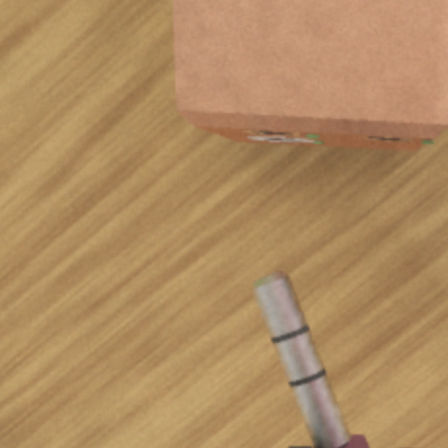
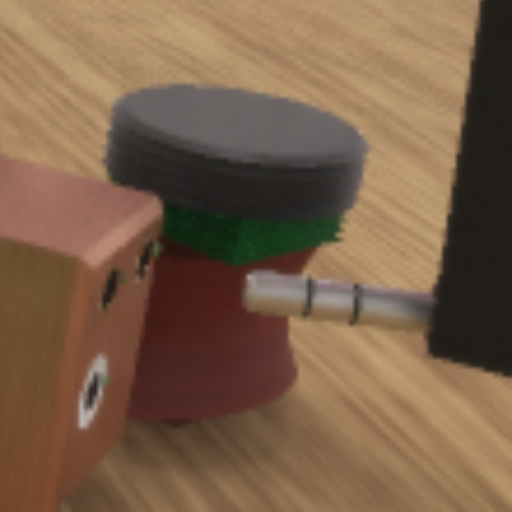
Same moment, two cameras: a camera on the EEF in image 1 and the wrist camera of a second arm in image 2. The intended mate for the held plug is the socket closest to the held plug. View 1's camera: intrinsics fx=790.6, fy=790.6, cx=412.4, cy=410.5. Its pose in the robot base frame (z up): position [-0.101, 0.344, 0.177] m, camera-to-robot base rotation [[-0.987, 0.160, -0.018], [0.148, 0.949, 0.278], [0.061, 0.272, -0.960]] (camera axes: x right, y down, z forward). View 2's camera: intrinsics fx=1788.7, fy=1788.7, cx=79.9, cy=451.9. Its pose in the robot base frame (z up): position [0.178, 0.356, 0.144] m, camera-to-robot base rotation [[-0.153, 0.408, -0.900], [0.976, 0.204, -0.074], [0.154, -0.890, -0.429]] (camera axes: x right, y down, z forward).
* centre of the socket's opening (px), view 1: (272, 132)
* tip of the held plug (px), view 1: (267, 276)
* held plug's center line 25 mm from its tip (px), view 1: (324, 421)
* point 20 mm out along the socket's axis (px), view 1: (272, 263)
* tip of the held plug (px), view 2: (245, 290)
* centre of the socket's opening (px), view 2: (110, 288)
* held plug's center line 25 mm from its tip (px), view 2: (403, 310)
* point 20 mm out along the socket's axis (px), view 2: (229, 321)
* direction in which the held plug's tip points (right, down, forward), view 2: [-0.99, -0.12, -0.09]
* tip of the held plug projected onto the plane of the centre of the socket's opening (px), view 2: (115, 255)
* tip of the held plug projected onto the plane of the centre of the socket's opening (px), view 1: (267, 130)
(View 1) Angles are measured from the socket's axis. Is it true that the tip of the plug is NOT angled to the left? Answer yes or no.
no
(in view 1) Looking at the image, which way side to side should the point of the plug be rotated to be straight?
Right
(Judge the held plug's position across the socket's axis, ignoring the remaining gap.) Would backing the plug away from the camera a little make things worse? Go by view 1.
No
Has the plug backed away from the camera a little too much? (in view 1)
No
